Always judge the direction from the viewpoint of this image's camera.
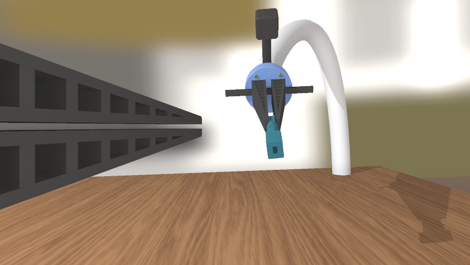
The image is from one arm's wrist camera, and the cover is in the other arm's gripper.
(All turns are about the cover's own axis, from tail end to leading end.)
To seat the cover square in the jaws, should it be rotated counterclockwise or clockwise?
Clockwise
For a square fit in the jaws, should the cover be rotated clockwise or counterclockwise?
Clockwise
